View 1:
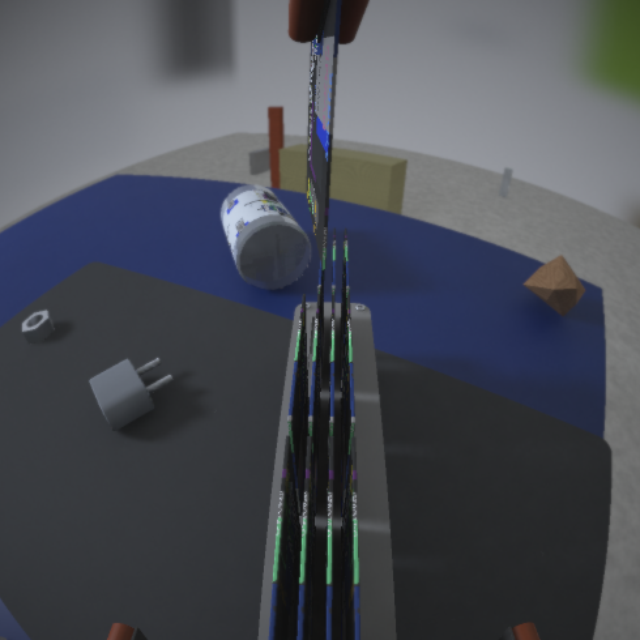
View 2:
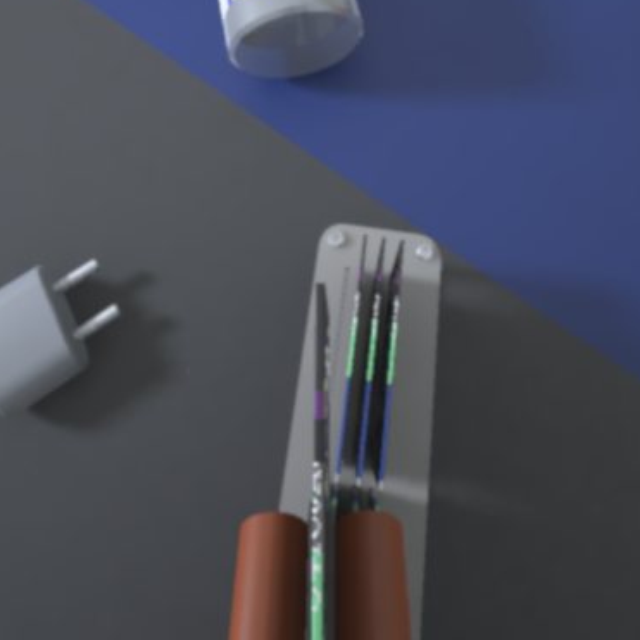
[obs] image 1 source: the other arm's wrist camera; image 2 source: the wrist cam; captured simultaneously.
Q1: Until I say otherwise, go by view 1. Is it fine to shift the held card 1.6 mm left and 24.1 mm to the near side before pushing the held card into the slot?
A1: No. That move goes the wrong way. Tilt the held card's top 4 deg to the far side, pivoting on its lower end. Roll it 8 deg clockwise, as seen from its top. Shift the held card 1.6 mm left and 24.1 mm to the far side. Then push it straight in.
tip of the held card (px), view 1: (314, 225)
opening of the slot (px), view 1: (311, 349)
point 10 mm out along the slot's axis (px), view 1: (310, 333)
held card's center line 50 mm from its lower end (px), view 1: (320, 68)
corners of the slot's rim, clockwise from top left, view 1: (312, 317), (315, 317), (309, 389), (306, 389)
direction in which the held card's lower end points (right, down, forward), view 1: [-0.05, 0.62, 0.78]
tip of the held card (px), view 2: (327, 472)
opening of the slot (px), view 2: (335, 359)
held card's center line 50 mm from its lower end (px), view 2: (324, 539)
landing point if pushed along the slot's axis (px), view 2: (334, 452)
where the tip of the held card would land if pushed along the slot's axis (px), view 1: (315, 385)
